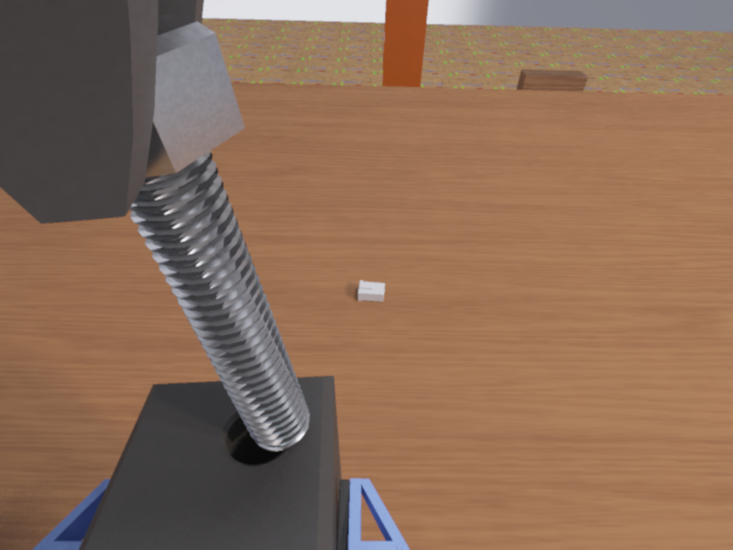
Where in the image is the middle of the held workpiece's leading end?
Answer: (281, 424)
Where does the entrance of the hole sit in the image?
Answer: (258, 431)
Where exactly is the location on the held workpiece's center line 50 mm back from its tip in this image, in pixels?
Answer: (184, 212)
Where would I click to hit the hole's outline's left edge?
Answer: (224, 441)
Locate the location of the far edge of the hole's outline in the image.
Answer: (254, 406)
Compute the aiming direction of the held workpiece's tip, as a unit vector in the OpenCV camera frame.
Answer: [0.13, 0.76, 0.64]
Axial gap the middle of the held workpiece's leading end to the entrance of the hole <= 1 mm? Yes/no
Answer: Yes
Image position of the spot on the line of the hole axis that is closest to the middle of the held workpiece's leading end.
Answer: (258, 428)
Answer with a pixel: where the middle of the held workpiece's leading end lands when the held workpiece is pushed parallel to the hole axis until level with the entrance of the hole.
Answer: (282, 427)
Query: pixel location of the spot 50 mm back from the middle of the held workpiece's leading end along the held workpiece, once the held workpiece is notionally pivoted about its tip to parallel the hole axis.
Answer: (238, 191)
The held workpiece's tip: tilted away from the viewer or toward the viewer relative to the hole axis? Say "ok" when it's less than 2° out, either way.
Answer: Away
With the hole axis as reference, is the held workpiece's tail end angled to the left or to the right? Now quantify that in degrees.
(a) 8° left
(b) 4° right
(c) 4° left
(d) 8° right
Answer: a
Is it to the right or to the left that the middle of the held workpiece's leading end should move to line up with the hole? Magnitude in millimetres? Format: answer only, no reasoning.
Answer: Left, 5 mm
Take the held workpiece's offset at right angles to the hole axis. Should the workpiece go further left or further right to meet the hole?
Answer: left
